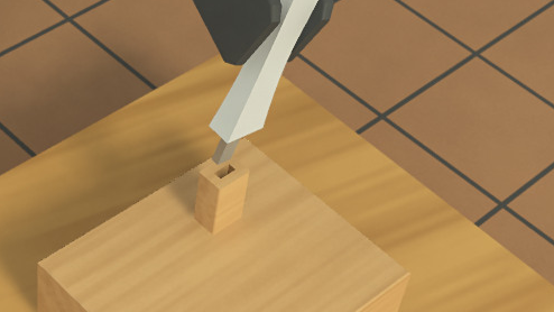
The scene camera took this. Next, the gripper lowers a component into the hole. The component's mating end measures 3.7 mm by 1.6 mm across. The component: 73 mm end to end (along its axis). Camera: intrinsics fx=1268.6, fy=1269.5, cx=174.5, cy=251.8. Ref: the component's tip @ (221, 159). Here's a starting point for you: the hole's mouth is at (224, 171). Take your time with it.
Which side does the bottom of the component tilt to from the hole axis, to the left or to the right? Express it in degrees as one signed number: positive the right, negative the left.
-12

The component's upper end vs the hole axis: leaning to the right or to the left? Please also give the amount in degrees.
12° right

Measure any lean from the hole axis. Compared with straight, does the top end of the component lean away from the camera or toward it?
away

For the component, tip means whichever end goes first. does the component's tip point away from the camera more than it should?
no

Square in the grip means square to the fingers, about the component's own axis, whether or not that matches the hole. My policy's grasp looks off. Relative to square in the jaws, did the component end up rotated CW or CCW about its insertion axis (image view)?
CCW

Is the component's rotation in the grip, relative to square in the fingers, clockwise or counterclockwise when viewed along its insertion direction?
Counterclockwise

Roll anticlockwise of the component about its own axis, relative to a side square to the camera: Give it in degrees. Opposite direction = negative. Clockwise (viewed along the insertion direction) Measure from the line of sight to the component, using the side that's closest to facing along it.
-29

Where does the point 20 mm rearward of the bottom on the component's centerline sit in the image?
(258, 78)

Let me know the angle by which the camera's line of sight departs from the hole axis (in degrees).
44

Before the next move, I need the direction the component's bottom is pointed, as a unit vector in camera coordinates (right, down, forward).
[-0.30, 0.65, 0.70]

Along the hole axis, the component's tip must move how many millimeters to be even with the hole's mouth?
2.5 mm

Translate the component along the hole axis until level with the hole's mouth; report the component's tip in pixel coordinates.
(219, 168)

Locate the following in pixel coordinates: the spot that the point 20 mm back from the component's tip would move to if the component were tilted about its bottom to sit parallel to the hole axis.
(233, 78)
